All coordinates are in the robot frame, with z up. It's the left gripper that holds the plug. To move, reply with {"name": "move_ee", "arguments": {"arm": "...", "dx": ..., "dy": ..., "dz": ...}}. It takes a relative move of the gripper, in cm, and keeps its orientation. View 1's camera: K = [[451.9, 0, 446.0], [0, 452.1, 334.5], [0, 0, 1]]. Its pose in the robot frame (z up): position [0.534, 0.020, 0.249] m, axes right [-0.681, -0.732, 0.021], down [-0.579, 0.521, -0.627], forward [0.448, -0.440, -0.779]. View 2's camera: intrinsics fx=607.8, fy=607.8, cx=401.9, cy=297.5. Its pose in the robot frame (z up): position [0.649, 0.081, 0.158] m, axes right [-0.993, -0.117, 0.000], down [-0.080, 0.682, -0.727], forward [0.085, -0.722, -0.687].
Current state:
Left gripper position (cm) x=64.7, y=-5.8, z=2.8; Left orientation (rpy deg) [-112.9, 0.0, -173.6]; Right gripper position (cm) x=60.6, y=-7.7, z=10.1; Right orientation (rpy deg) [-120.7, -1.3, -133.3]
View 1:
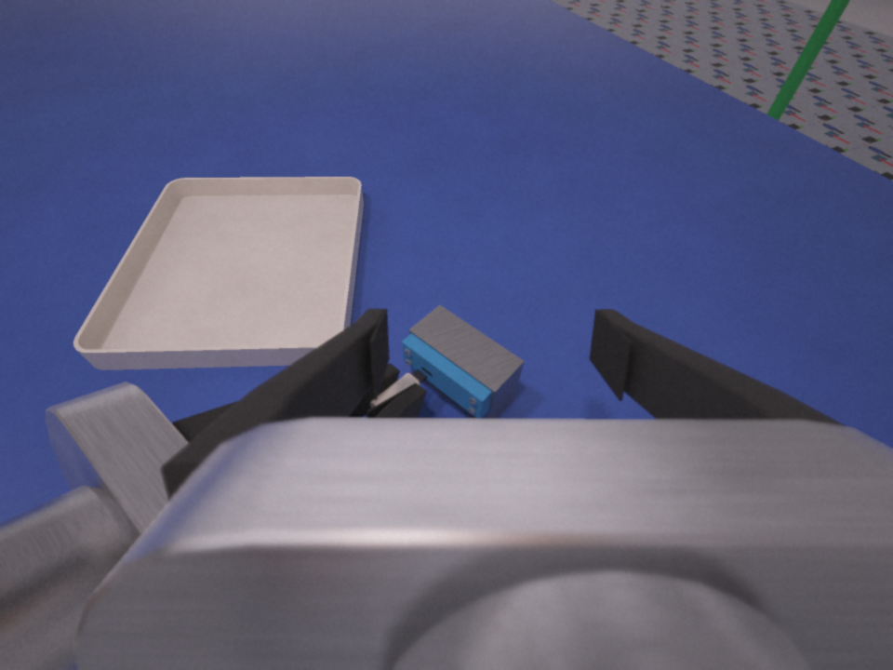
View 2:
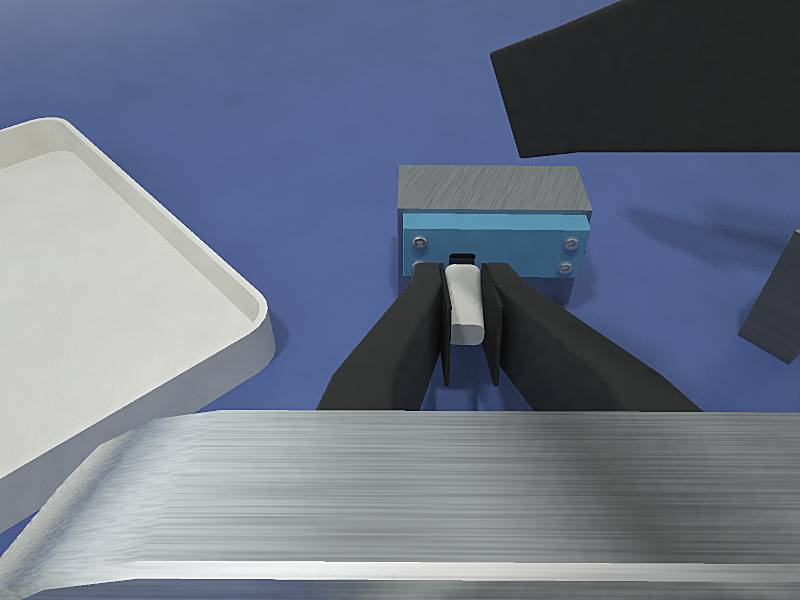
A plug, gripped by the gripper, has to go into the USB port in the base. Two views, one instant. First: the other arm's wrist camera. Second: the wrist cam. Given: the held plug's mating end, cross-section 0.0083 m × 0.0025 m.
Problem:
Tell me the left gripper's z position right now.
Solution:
2.8
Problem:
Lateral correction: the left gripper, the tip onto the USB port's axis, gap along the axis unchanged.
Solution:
{"name": "move_ee", "arguments": {"arm": "left", "dx": -0.1, "dy": 0.0, "dz": -0.1}}
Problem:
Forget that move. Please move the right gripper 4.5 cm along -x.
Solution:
{"name": "move_ee", "arguments": {"arm": "right", "dx": -4.5, "dy": 0.0, "dz": 0.0}}
